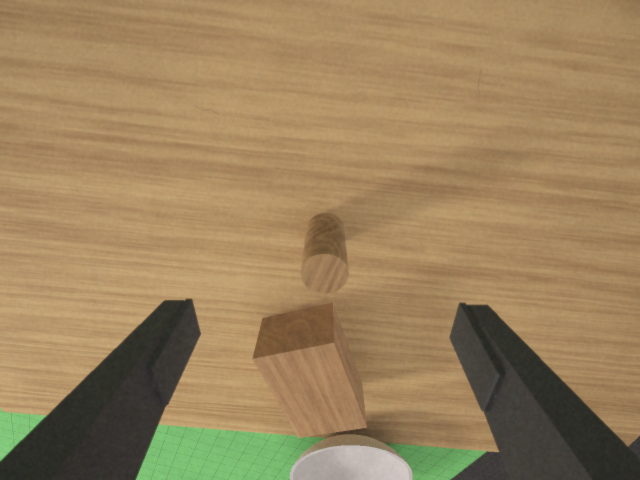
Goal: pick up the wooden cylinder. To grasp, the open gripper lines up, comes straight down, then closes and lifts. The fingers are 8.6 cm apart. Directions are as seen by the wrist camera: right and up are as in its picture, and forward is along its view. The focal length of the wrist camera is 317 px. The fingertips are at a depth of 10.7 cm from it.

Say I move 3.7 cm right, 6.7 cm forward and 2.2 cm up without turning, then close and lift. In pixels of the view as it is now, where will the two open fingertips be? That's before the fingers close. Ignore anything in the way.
(311, 246) and (469, 248)

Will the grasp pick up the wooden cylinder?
No.
